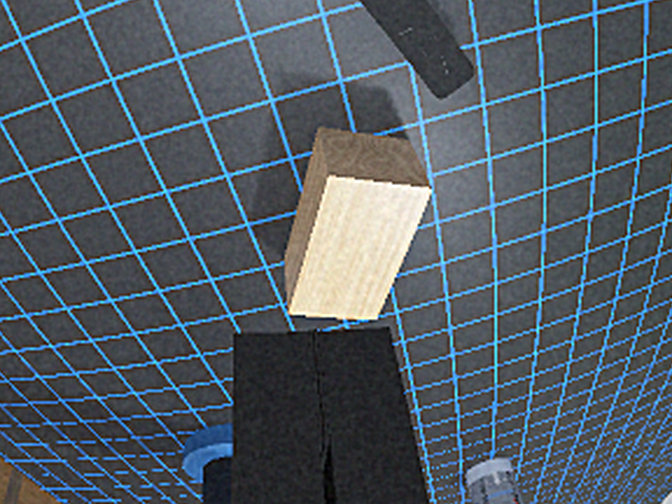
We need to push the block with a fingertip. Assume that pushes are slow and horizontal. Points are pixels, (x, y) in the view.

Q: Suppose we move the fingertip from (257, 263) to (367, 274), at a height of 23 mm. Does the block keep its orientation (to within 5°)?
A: No.
